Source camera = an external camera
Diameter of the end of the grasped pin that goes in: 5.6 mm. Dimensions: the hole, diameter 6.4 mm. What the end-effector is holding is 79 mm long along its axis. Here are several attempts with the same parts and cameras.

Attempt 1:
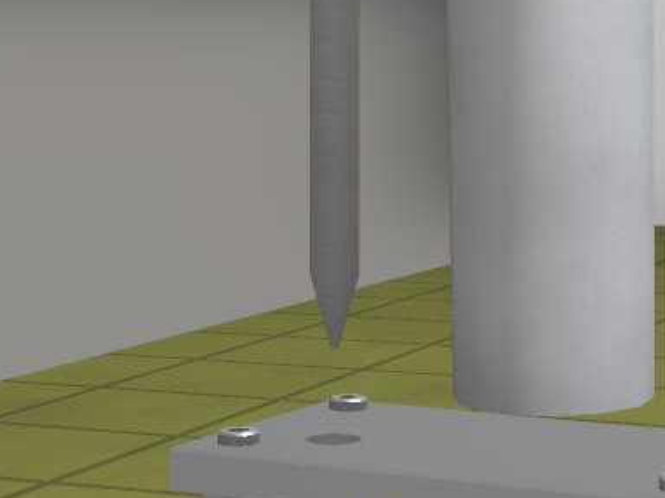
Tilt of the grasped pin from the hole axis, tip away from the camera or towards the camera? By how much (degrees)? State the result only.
0°

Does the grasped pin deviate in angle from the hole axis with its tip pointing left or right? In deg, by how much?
0°
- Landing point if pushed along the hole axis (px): x=334, y=433

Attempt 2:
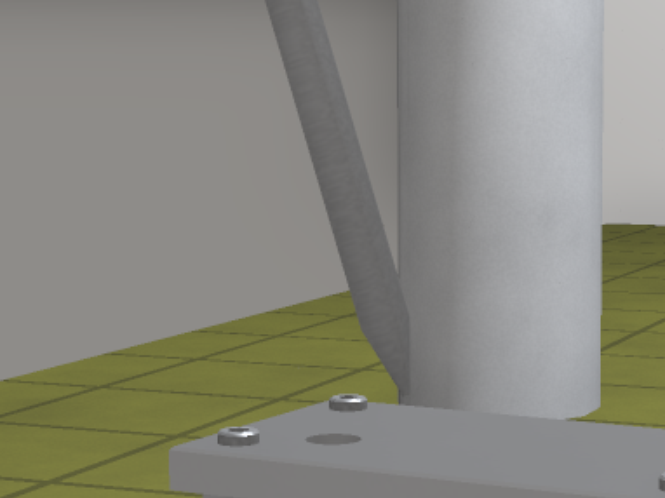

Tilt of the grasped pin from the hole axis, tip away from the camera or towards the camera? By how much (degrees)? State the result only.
Towards, 6°

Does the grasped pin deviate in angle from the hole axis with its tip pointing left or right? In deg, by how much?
Right, 16°
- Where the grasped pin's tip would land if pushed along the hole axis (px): x=406, y=443

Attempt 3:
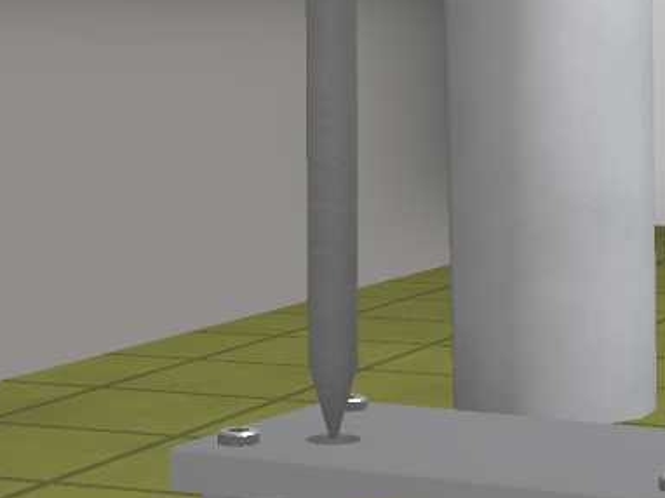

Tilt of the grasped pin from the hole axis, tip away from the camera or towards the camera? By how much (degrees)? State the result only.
0°

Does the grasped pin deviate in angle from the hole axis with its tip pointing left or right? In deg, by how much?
0°
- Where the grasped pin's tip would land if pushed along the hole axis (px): x=333, y=439

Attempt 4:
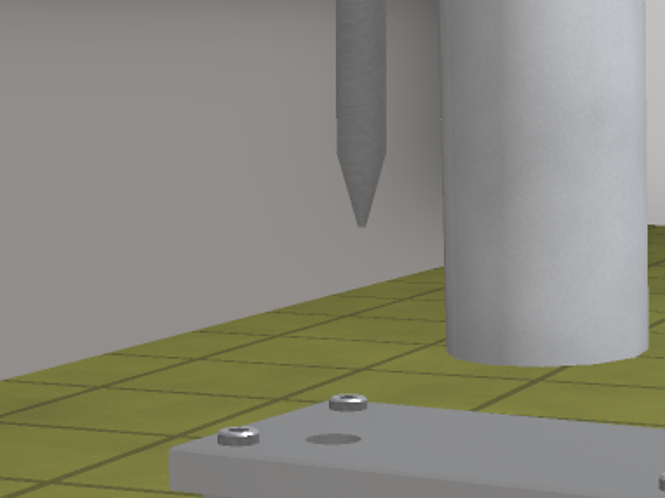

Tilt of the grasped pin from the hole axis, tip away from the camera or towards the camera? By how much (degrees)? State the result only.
0°

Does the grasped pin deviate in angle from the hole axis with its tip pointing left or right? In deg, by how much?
0°
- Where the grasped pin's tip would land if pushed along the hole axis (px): x=362, y=433

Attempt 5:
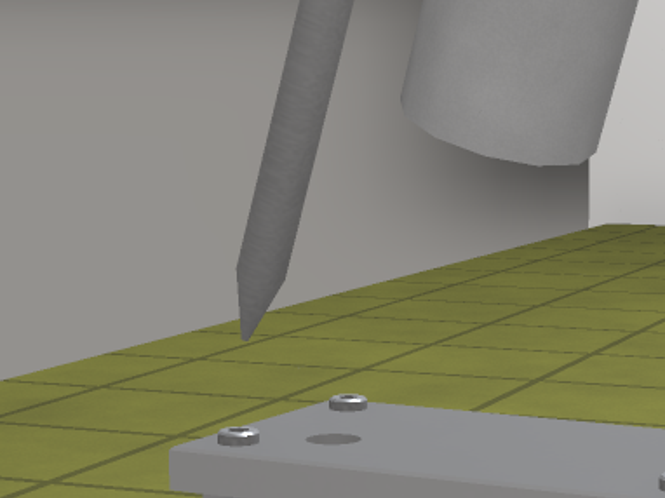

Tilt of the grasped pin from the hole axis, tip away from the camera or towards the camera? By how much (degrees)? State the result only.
Away, 18°

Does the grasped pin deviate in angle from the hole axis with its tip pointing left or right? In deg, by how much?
Left, 13°
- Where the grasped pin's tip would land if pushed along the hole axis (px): x=245, y=432

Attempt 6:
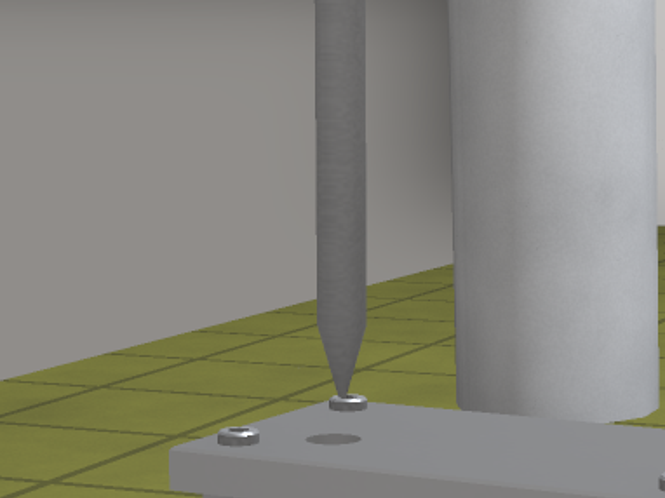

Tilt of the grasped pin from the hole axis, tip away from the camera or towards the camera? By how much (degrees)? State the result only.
0°

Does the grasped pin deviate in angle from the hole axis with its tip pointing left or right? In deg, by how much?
0°
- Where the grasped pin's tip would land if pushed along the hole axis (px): x=342, y=435

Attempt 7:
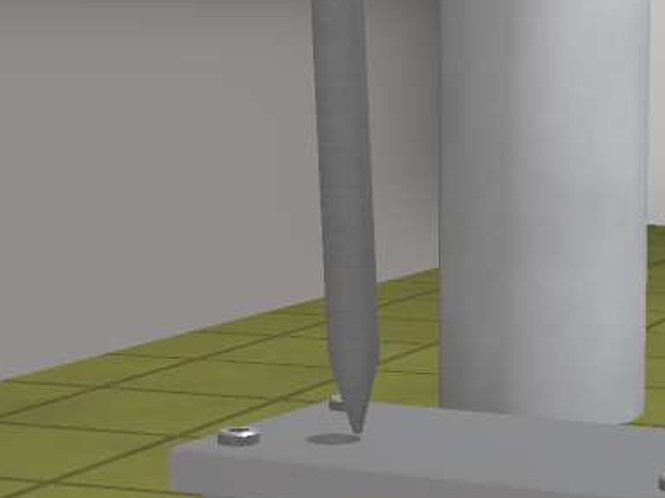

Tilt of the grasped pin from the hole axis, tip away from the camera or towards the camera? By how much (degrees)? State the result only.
Towards, 1°

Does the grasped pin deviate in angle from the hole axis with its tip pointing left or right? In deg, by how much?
Right, 2°
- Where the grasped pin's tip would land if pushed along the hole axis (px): x=357, y=453

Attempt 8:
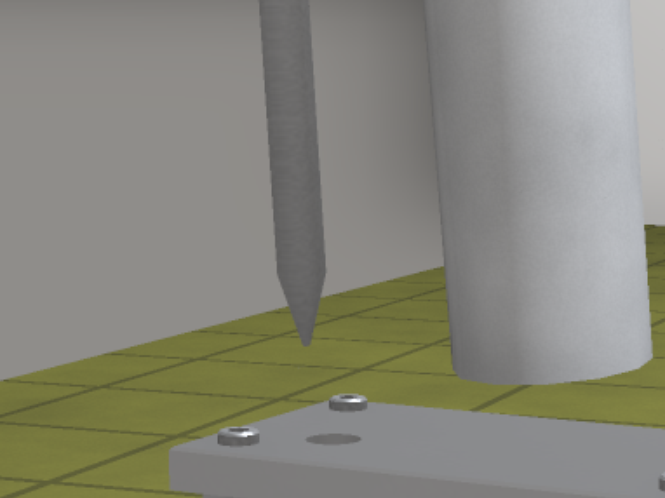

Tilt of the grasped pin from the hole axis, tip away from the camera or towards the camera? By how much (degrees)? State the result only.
Away, 1°

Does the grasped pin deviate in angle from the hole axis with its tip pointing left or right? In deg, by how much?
Right, 3°
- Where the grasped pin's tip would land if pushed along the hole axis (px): x=307, y=428
